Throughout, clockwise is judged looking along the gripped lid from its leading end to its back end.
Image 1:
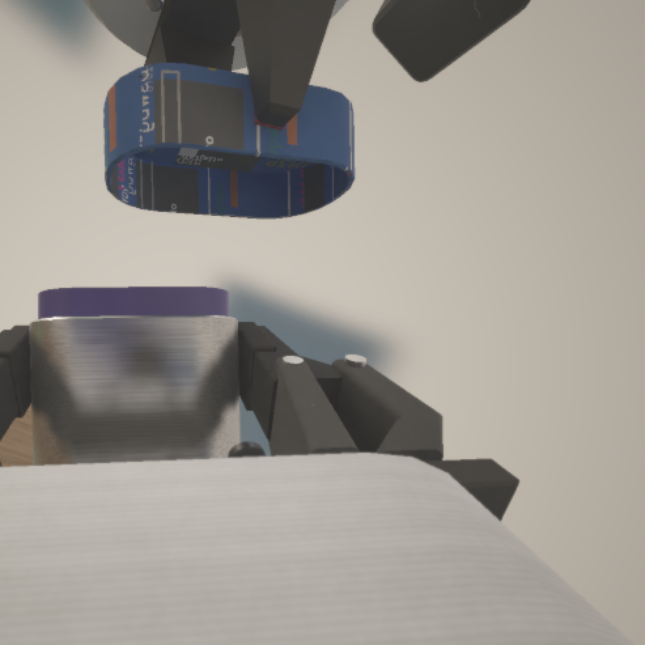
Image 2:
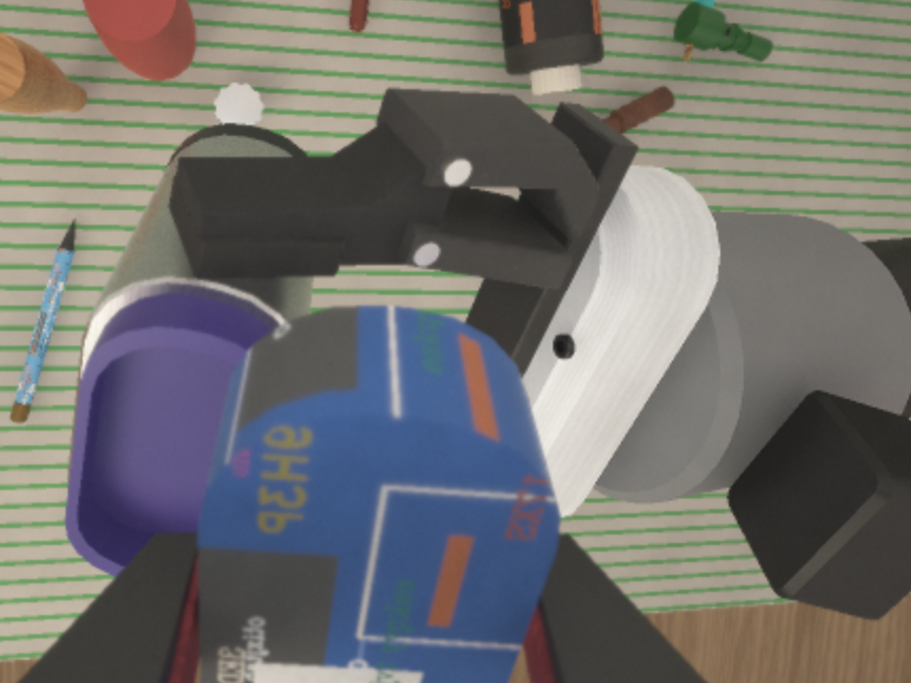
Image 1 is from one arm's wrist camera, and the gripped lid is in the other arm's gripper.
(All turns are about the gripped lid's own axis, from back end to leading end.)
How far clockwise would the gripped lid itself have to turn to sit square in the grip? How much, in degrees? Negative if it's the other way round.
+6
